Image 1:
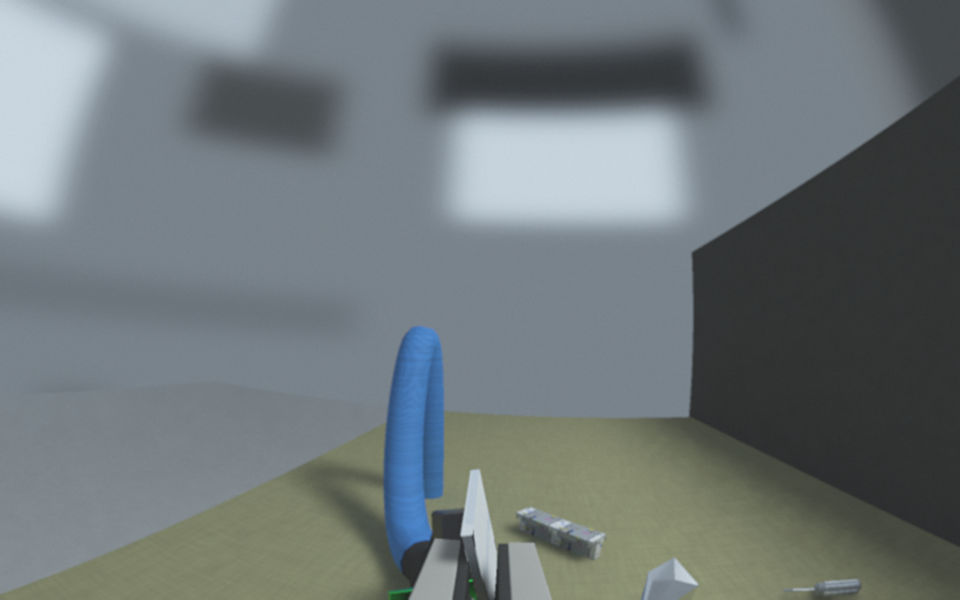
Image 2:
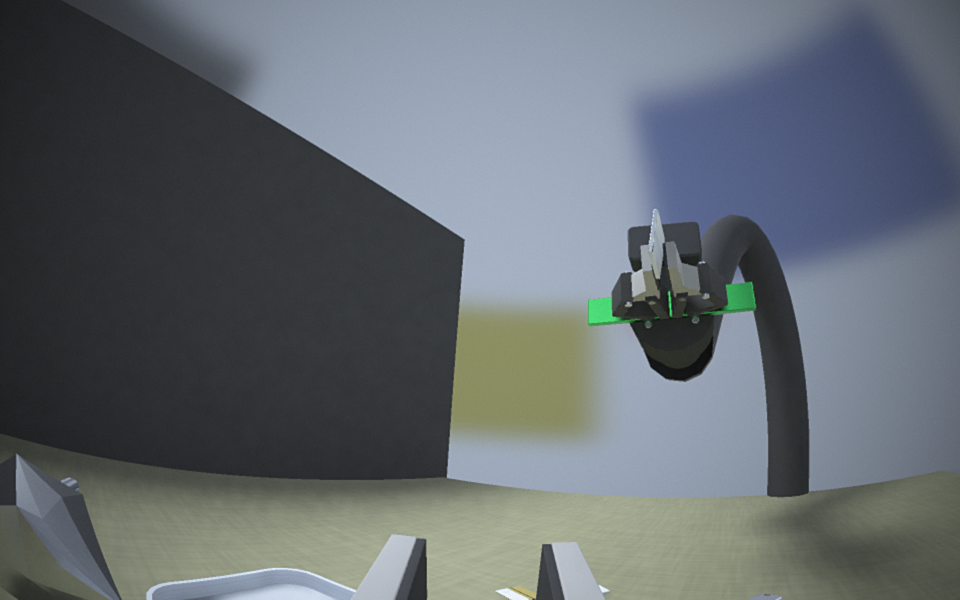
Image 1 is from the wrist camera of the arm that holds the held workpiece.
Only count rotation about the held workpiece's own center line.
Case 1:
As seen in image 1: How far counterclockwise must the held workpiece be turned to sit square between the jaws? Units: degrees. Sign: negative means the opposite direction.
-13
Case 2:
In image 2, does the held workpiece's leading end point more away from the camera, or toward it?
Toward
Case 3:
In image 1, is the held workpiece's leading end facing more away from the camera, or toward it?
Away
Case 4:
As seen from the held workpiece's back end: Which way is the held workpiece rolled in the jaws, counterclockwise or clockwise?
Counterclockwise
